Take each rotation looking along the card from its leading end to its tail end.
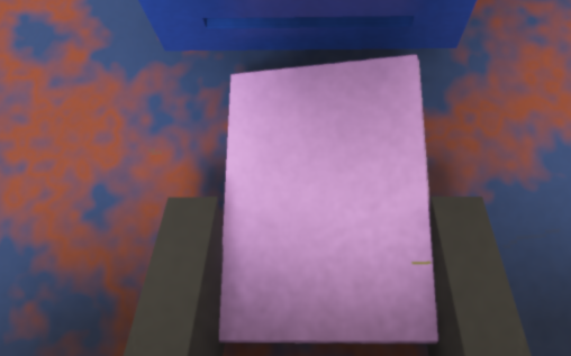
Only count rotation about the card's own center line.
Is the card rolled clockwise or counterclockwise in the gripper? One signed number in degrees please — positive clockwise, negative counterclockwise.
+14

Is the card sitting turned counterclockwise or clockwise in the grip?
Clockwise
